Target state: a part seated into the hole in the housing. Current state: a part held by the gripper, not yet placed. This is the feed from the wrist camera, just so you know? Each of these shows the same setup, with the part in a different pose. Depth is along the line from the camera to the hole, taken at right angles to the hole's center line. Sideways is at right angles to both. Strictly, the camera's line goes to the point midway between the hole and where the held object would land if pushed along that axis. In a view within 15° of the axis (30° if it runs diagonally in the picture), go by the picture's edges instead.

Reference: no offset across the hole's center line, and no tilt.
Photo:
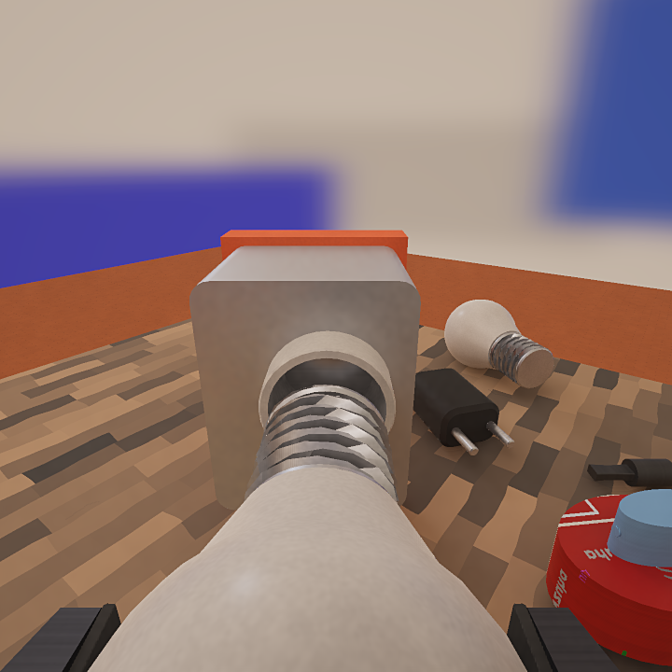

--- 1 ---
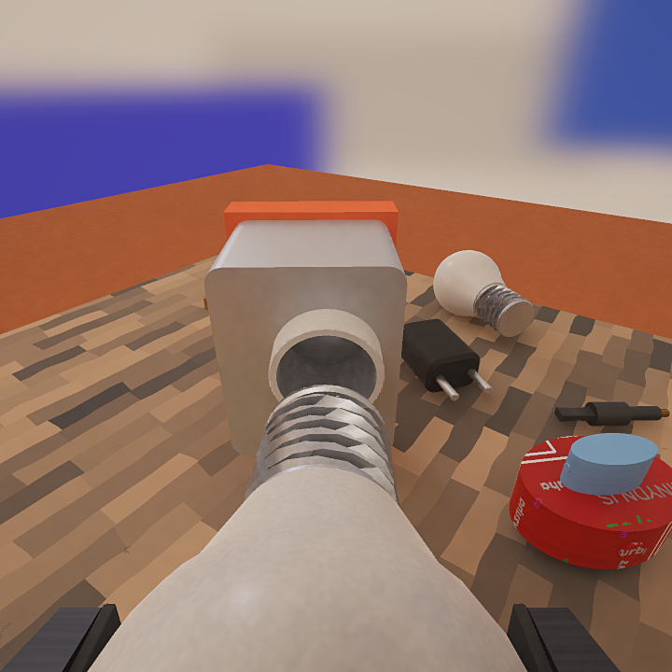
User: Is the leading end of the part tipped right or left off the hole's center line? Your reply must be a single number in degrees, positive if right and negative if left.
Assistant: 1.3

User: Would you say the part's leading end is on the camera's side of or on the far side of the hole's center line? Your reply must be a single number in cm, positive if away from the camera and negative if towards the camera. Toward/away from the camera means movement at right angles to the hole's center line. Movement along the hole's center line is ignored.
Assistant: -0.57

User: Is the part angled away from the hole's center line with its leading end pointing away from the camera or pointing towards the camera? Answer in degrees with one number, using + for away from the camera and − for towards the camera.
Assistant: 8.6

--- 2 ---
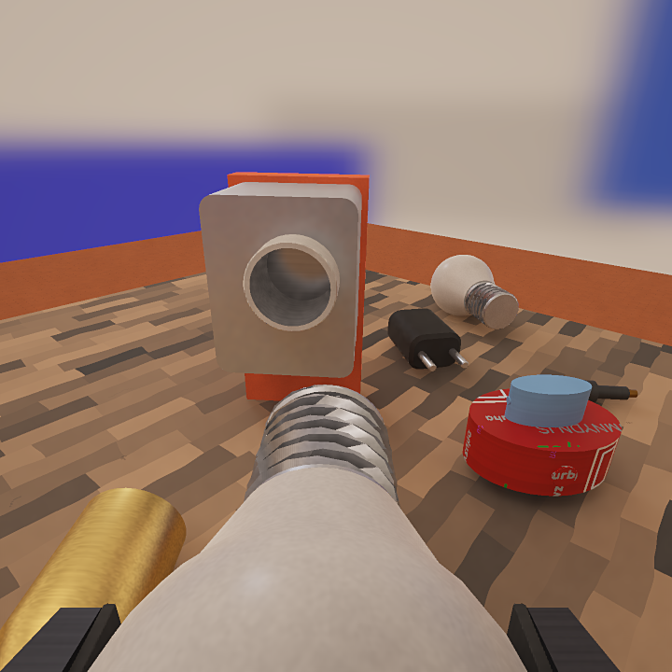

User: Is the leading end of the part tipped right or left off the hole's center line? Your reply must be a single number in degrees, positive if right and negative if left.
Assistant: -3.2

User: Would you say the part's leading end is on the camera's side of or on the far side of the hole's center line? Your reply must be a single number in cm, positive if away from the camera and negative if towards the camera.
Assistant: 0.44

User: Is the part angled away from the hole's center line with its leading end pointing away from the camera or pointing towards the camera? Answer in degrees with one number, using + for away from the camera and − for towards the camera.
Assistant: 3.6

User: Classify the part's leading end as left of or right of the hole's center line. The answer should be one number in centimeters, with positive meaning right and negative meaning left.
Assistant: 2.06

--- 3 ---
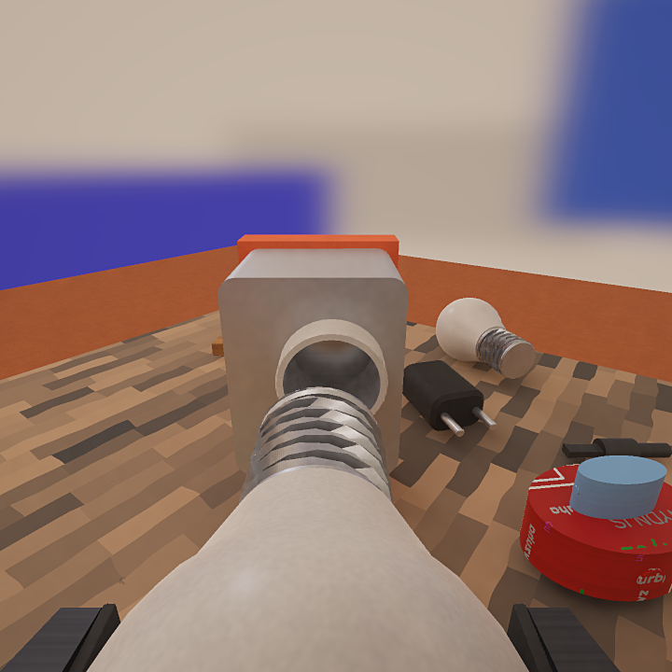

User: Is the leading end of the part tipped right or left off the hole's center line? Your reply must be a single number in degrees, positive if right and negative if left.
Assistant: -0.9

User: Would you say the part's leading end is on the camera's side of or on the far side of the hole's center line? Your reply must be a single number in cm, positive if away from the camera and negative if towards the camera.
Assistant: -0.40

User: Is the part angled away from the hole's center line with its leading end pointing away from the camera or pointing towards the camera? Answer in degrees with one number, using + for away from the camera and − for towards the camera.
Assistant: 0.6

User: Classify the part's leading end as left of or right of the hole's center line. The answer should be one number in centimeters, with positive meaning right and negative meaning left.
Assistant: -0.24

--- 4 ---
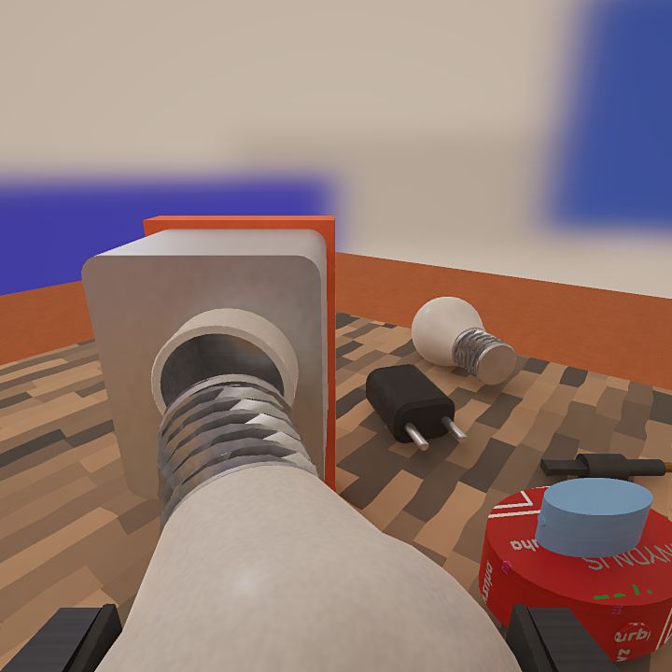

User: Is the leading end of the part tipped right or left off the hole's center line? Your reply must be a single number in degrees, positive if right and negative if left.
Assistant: -21.9

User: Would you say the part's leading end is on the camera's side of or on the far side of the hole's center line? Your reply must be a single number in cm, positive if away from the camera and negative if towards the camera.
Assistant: 0.04

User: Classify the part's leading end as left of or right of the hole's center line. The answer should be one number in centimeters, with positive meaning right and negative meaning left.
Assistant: 0.39

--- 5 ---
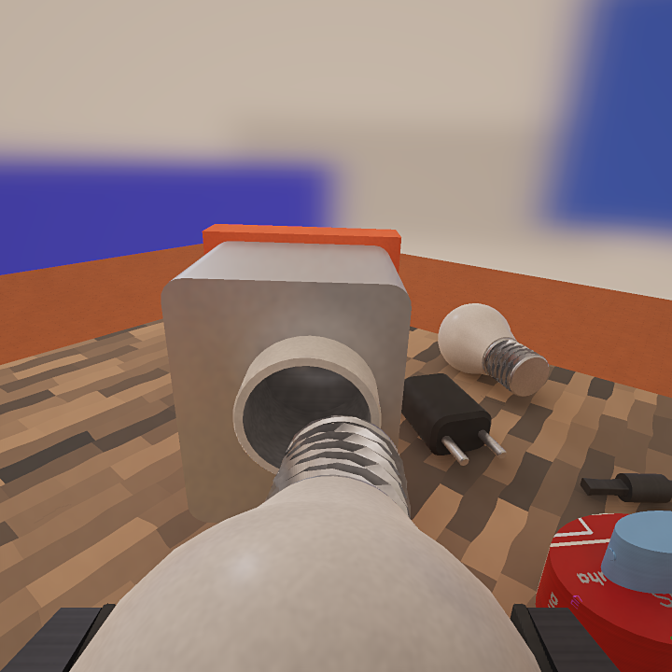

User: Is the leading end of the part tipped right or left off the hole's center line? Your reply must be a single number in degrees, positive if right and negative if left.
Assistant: 4.3

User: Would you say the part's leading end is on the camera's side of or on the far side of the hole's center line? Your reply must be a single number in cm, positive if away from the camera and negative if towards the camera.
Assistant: 0.91

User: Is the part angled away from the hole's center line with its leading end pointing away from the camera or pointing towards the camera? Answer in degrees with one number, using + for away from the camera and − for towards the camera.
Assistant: 10.8

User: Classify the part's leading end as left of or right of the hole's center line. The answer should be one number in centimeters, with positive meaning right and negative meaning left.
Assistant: 0.81

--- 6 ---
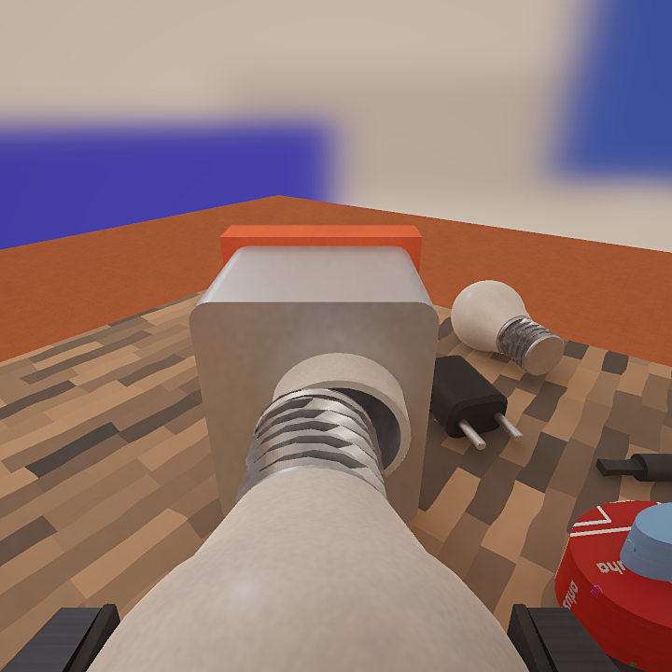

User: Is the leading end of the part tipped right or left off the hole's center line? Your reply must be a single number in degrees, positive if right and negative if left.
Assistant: -2.1

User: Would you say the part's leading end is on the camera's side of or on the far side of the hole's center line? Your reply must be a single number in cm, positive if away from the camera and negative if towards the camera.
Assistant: -0.19

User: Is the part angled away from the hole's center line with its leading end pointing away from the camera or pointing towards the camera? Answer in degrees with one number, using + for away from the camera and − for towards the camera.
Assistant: 6.1

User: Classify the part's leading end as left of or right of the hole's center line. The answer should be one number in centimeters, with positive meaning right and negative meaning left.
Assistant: -0.49

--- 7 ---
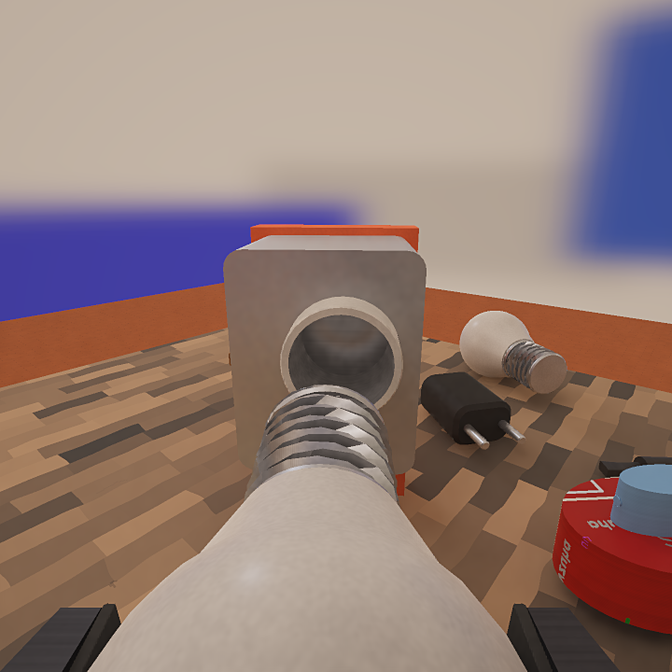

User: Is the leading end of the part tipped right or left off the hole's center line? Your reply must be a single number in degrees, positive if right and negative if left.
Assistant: -3.5

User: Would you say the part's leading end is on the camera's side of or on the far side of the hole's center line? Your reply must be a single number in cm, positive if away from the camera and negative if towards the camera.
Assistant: 0.66

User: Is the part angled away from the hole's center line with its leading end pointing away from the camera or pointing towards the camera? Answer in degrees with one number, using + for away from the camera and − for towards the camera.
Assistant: -4.0

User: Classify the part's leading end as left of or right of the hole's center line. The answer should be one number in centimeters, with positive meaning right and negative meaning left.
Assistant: -0.12
